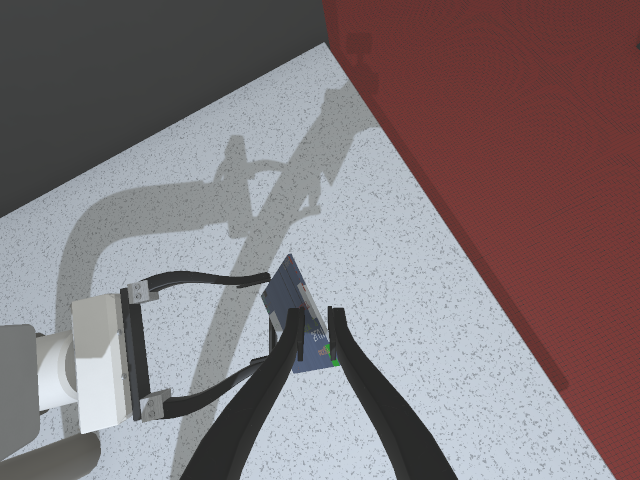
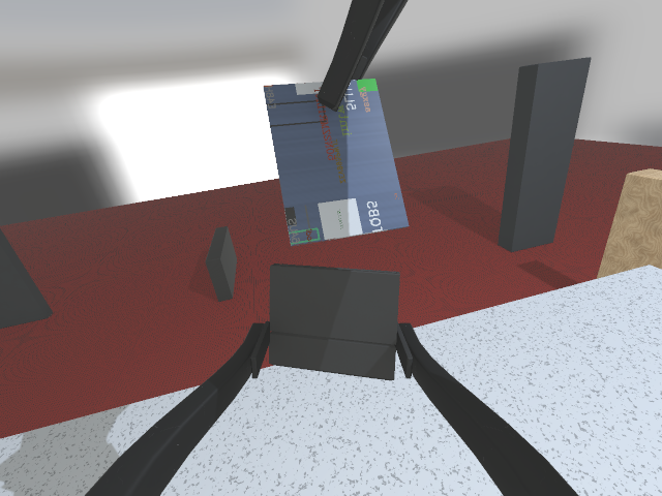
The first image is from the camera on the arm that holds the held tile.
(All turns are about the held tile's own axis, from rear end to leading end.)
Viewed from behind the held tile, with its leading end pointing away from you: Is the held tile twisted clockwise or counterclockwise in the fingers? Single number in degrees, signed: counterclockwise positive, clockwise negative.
+27
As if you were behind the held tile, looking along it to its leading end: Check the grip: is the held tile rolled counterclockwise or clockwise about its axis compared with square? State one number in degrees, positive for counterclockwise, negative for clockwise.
+27
